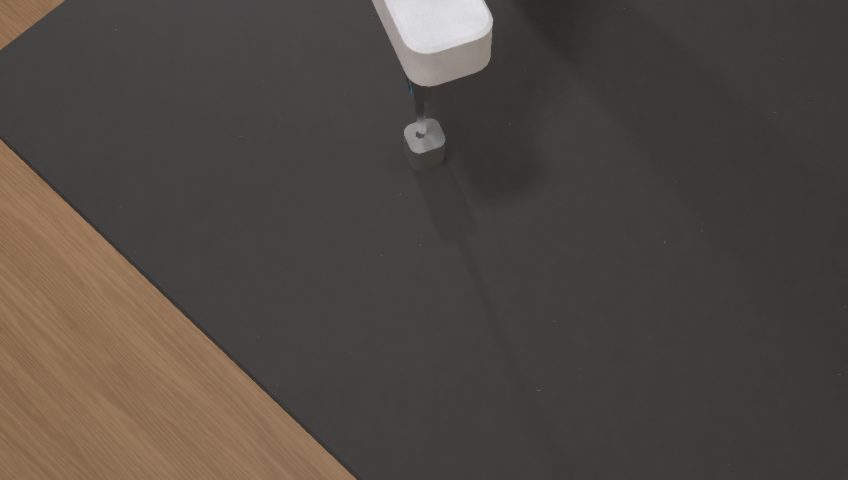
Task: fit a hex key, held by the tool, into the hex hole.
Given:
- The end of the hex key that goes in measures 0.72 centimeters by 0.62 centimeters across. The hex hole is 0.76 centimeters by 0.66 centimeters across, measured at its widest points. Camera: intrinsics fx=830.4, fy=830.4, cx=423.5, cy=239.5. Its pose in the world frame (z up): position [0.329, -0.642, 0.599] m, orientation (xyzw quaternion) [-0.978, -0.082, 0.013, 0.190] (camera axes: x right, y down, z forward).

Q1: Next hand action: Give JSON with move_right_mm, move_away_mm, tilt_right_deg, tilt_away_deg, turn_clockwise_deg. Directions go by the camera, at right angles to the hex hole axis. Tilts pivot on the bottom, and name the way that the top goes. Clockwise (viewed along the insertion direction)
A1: {"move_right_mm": -1.9, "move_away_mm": -1.4, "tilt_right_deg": 4, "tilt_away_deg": -1, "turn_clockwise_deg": 0}
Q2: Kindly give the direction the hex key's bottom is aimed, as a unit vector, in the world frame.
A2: [0.08, 0.00, -1.00]
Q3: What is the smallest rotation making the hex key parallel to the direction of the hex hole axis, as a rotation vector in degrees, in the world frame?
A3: [0, 4, 0]
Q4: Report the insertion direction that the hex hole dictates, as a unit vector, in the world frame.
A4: [0.00, 0.00, -1.00]
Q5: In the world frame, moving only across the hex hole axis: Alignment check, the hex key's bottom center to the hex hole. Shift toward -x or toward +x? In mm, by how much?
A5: -x, 2 mm
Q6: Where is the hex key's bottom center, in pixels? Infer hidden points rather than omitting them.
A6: (422, 130)
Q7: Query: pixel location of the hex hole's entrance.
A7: (420, 134)
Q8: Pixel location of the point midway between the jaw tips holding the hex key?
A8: (419, 95)
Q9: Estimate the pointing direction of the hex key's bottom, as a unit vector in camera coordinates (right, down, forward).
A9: [0.07, 0.39, 0.92]
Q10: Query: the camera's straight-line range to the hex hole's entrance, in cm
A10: 65.3 cm
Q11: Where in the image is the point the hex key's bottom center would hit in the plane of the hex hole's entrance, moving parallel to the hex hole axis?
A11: (422, 132)
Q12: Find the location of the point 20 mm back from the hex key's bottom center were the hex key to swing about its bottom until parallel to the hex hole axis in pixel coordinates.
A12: (422, 117)
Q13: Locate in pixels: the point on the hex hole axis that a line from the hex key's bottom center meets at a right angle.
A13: (420, 132)
